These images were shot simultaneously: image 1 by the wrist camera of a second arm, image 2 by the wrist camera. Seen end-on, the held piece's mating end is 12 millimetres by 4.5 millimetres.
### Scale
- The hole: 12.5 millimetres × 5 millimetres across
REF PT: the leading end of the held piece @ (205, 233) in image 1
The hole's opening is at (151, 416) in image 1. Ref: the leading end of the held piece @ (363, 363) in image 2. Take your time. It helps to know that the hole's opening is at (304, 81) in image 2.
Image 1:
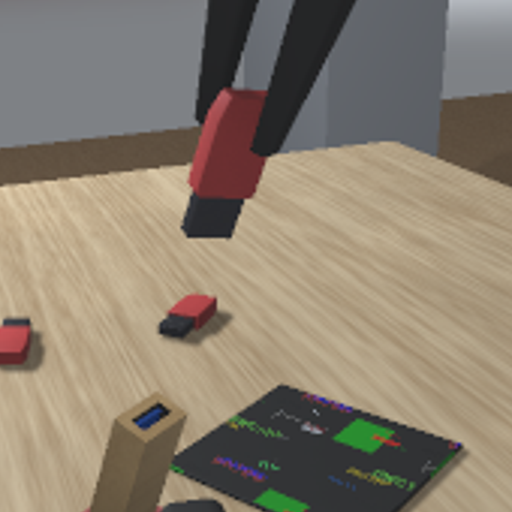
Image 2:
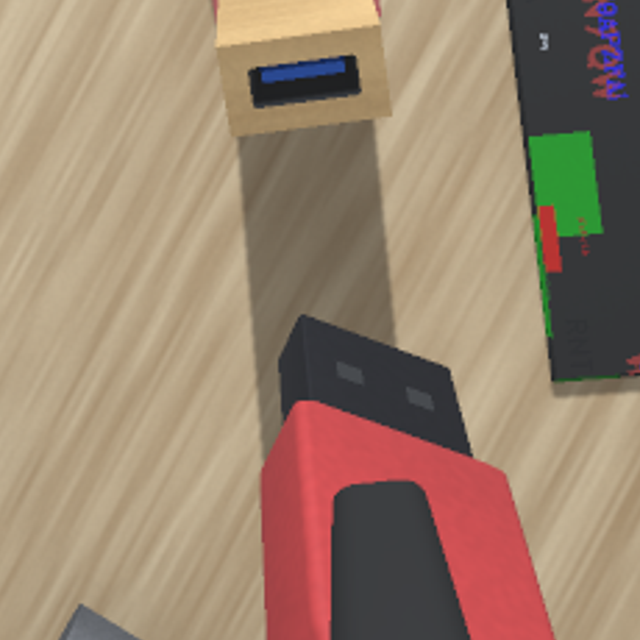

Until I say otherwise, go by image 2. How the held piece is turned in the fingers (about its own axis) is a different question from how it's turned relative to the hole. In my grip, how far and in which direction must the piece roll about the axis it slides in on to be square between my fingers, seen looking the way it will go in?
31° counterclockwise
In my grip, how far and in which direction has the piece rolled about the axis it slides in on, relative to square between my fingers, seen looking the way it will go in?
31° clockwise
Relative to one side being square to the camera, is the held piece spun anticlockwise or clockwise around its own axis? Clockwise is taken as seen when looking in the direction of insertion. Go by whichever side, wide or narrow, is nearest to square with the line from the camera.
Clockwise
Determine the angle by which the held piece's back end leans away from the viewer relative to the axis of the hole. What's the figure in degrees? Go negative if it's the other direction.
1
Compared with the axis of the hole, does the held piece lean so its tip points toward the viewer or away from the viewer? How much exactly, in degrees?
Toward, 1 deg
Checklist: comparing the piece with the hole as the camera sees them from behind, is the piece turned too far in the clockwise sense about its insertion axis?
Yes
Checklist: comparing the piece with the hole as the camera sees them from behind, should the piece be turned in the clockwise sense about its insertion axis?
No
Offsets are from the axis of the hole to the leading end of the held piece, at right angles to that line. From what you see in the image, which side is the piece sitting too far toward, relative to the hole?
The right
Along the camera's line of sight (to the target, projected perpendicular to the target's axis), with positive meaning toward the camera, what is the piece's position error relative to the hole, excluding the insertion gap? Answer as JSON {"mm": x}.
{"mm": 1}
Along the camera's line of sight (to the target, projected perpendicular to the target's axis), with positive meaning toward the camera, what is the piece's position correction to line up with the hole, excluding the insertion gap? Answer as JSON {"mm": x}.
{"mm": -1}
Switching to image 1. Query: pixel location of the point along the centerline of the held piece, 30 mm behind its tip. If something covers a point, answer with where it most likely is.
(242, 121)
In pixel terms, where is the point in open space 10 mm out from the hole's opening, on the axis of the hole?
(159, 388)
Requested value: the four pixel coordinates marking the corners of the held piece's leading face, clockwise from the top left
(180, 228), (224, 229), (231, 239), (186, 238)
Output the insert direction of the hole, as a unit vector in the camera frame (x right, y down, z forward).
[-0.17, 0.82, 0.54]
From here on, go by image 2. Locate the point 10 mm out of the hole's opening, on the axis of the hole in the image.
(308, 117)
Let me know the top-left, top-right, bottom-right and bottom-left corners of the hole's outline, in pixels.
(247, 68), (356, 53), (361, 94), (253, 109)
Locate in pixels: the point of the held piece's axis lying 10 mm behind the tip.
(378, 452)
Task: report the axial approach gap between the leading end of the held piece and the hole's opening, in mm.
58 mm
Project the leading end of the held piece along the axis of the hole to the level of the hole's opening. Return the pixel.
(319, 70)
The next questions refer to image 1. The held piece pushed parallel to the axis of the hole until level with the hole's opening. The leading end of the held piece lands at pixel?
(152, 410)
